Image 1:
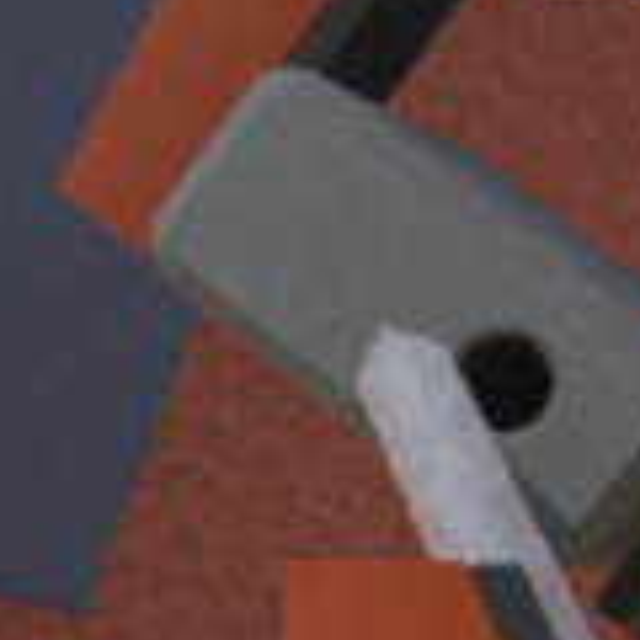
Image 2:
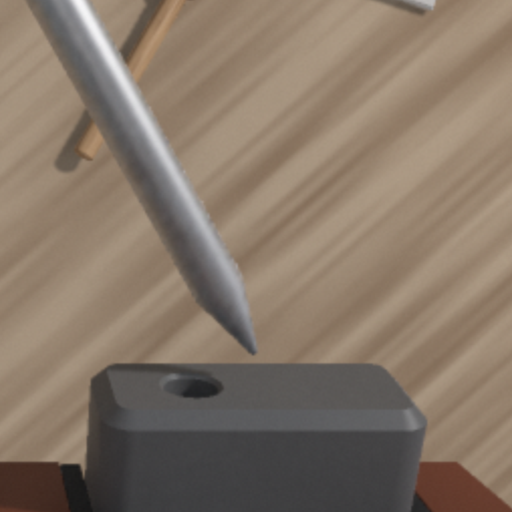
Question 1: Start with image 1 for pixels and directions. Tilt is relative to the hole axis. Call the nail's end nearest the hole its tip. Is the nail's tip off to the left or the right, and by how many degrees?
The left, 21°
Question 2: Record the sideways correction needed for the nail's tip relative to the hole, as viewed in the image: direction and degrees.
Right, 21°
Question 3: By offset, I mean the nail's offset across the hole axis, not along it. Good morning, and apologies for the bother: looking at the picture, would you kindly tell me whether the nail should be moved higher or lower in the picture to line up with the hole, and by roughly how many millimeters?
Lower, by 2.6 mm
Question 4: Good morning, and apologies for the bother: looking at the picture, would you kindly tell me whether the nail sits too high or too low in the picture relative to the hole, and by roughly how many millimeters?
Too high, by 2.6 mm
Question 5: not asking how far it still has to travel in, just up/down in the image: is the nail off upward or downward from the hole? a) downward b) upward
b
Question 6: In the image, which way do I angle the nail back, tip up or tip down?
Tip down
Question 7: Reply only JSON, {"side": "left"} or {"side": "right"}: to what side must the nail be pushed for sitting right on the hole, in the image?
{"side": "right"}
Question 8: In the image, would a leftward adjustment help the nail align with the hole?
No
